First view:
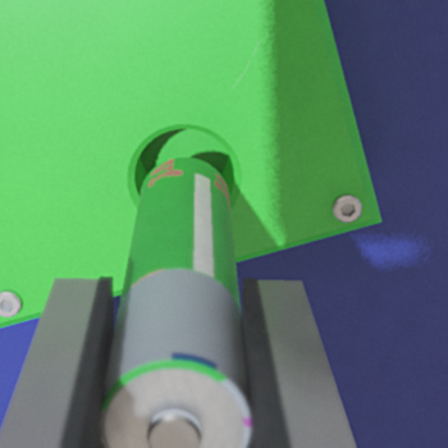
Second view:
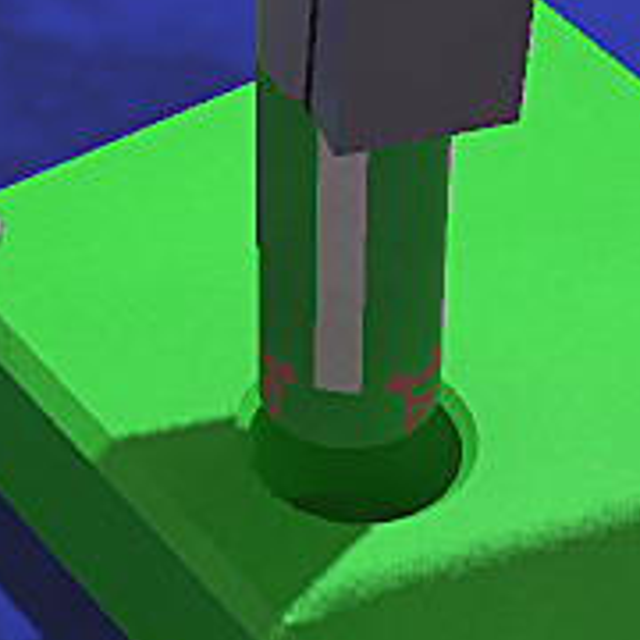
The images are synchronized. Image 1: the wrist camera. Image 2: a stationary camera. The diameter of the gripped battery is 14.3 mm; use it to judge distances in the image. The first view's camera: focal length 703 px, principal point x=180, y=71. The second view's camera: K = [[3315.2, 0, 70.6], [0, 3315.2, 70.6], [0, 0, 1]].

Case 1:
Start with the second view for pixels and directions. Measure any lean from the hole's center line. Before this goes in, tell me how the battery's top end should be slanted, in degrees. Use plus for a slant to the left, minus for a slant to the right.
-3°
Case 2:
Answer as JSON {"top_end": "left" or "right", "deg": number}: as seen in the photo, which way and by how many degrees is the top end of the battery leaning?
{"top_end": "left", "deg": 3}
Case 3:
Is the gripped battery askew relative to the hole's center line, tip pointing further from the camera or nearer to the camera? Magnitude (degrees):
0°
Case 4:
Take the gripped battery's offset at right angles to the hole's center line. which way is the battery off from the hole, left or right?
left
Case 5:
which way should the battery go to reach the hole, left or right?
right
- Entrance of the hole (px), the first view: x=184, y=179
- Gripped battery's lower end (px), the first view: x=184, y=197
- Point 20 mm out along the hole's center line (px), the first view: x=184, y=230
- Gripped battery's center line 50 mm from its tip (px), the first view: x=174, y=429
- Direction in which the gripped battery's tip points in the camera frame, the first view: [0.02, -0.26, 0.97]
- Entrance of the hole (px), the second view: x=355, y=434
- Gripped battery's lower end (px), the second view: x=348, y=386
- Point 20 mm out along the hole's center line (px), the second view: x=373, y=248
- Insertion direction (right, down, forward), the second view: [-0.01, 0.77, 0.63]
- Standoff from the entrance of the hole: 5.6 mm
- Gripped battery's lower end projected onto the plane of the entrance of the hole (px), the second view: x=344, y=436
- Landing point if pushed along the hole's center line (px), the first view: x=184, y=184
